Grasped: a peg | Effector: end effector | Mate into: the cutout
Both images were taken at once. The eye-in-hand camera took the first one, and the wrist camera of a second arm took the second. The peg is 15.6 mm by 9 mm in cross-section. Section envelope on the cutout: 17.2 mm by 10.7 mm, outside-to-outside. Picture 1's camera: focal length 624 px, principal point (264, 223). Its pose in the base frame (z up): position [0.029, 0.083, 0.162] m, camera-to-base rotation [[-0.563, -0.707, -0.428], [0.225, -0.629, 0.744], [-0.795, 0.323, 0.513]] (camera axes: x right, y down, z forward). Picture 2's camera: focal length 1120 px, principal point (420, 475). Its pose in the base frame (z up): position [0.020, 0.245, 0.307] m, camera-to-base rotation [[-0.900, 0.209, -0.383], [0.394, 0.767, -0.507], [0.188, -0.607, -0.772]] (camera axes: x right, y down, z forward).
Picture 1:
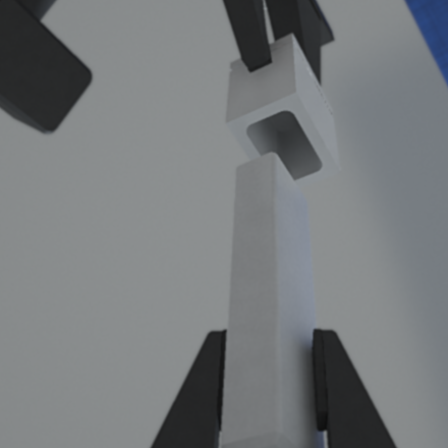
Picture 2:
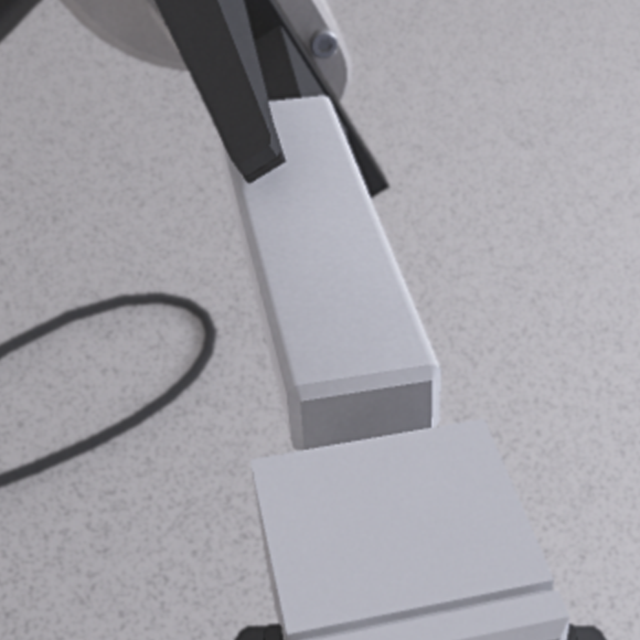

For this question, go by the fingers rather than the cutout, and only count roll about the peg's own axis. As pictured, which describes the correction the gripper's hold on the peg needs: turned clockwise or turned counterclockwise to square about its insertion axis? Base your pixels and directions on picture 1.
It needs to be turned clockwise.
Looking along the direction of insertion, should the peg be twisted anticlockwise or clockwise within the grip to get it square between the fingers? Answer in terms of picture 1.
clockwise
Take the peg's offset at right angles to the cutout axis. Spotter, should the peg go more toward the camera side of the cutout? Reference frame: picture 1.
Yes
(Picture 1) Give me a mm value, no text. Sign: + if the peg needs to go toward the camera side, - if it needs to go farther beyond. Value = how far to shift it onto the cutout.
2.8
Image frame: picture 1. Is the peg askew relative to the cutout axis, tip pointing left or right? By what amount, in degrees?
0.0°
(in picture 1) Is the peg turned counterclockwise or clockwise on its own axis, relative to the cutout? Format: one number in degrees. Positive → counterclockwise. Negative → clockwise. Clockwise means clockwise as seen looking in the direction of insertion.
+0.6
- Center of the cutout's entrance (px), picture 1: (285, 148)
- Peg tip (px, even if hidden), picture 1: (272, 182)
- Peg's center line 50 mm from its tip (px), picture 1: (275, 408)
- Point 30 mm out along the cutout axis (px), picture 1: (289, 254)
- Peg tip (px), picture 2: (367, 416)
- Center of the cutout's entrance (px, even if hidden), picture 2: (372, 496)
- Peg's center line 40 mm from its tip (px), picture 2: (298, 203)
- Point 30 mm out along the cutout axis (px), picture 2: (315, 313)
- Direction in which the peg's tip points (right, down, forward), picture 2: [0.25, 0.70, -0.67]
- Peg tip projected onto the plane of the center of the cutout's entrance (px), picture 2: (384, 467)
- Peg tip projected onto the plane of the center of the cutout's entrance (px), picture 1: (272, 160)
